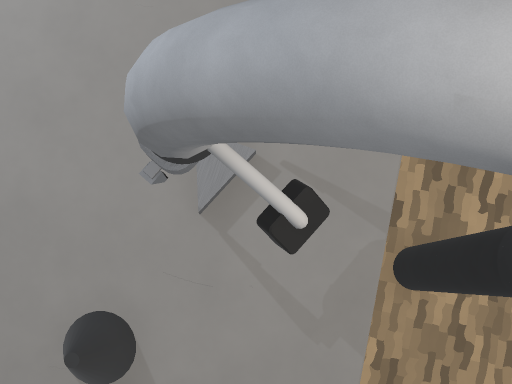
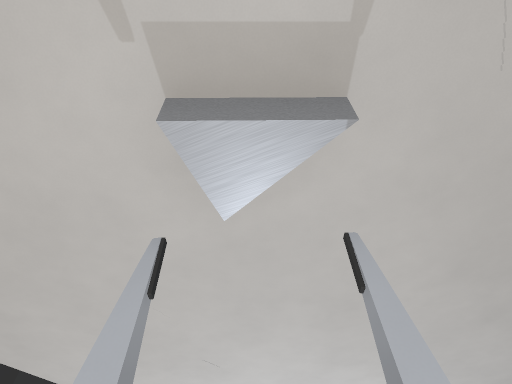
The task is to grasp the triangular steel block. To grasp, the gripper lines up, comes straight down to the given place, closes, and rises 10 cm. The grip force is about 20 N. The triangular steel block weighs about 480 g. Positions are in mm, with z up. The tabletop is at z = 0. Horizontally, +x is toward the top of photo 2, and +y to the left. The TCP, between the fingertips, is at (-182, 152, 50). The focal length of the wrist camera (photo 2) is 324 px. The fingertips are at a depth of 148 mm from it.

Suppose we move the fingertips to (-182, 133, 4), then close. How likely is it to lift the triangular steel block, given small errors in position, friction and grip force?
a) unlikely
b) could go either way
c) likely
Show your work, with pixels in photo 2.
Open fingertips: (215, 177) and (358, 173)
Their height above the table: 4 mm
Way in: a finger hits the triangular steel block at (210, 196).
Answer: a
